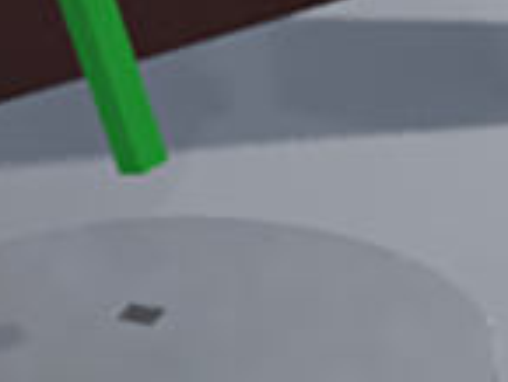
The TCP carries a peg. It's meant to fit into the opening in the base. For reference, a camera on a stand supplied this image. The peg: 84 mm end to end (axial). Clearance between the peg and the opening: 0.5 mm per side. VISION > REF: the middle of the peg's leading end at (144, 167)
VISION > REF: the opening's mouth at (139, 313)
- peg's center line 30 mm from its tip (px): (97, 30)
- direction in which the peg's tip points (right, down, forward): [0.31, 0.94, 0.12]
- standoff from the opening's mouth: 30.5 mm
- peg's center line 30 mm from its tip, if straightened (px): (147, 27)
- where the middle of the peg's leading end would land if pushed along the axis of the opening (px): (141, 307)
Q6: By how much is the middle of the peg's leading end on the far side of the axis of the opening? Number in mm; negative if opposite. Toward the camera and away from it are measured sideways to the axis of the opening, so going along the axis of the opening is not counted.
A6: +2.9
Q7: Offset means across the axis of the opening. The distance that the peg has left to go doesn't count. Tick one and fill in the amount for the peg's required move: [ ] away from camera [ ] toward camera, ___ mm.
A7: Toward camera, 2.9 mm
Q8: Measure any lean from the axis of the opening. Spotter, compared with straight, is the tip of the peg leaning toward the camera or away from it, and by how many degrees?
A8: Toward the camera, 8°
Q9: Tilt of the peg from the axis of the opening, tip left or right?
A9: right
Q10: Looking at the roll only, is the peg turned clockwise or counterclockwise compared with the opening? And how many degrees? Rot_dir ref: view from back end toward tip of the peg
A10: Hard to tell from this view: somewhere between 43° clockwise and 1° counterclockwise. I'd look again from closer, or from another side.
